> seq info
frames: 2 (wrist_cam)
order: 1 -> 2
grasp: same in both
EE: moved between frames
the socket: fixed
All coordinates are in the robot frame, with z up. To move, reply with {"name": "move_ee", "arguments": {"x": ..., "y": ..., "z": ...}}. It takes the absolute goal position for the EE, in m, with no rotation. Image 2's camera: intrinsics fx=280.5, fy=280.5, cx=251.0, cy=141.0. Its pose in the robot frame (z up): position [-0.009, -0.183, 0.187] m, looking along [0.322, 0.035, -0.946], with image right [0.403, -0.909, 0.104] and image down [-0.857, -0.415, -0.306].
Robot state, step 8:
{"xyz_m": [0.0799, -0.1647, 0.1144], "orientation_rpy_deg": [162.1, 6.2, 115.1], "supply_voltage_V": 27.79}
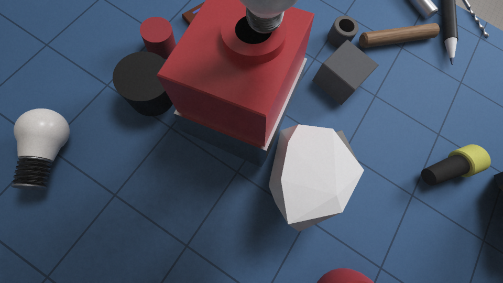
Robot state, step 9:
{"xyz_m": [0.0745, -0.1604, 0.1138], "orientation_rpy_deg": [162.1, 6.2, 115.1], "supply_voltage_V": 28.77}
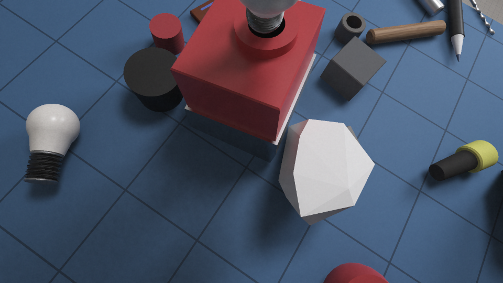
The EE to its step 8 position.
{"name": "move_ee", "arguments": {"x": 0.0799, "y": -0.1647, "z": 0.1144}}
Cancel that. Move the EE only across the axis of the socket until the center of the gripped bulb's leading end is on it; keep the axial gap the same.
{"name": "move_ee", "arguments": {"x": 0.0756, "y": -0.1612, "z": 0.1139}}
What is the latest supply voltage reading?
28.77 V
